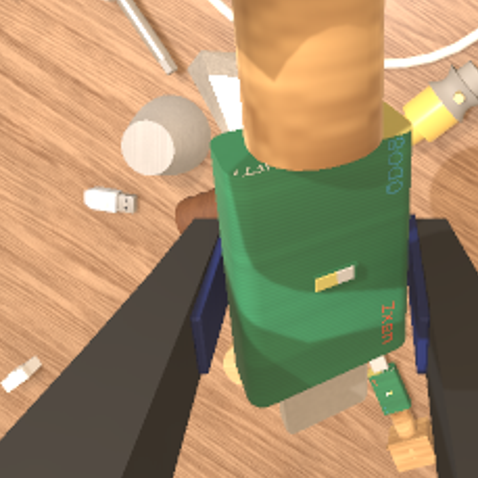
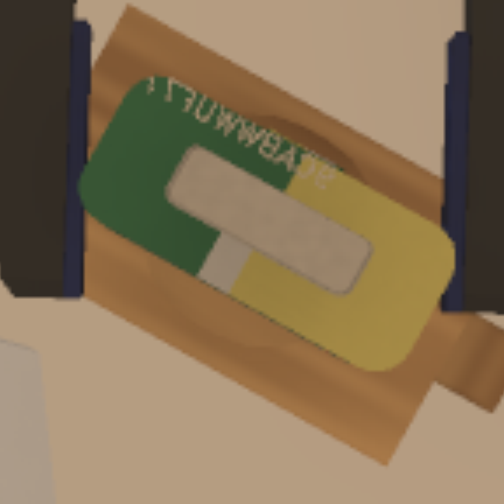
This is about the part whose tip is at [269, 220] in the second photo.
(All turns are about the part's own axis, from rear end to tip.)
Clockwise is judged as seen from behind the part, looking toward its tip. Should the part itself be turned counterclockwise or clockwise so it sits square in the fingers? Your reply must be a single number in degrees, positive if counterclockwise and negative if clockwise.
-27
